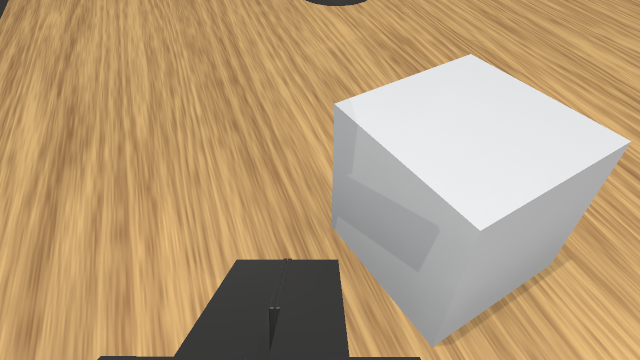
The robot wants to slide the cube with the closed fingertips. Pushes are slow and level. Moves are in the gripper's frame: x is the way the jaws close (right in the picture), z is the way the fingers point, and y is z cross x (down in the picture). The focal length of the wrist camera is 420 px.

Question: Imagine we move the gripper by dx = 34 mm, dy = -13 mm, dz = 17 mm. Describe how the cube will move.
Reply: It slides along with almost no turn.

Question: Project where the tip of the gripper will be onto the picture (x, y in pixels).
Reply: (398, 238)

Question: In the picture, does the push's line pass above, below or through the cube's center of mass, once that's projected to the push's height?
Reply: Through it
